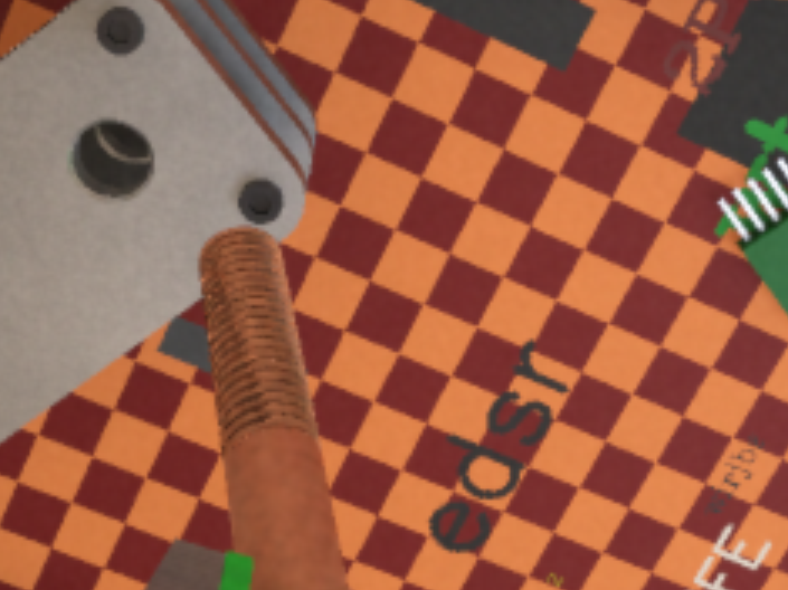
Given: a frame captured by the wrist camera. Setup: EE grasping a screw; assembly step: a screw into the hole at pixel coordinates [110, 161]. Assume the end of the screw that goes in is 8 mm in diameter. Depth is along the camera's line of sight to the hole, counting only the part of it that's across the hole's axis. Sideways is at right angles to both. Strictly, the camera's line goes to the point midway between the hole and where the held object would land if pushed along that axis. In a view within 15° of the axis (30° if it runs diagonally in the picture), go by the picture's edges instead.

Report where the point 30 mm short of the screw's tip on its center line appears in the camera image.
(280, 504)
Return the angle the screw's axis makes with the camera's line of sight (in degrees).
40°
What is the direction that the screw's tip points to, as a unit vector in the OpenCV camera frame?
[-0.20, -0.60, 0.77]
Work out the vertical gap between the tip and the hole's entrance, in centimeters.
3.7 cm
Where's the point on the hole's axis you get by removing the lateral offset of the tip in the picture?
(37, 274)
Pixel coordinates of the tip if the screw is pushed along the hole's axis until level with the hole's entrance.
(270, 147)
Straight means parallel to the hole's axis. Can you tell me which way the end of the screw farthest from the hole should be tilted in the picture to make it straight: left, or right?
Left
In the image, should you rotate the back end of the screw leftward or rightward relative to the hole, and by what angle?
Leftward, 18°
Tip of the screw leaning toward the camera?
Yes
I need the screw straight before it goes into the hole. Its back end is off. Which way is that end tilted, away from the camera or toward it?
Away from the camera.
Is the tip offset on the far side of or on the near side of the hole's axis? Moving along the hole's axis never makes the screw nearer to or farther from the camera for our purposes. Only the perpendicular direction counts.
near side
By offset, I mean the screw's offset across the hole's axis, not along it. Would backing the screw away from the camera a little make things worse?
No
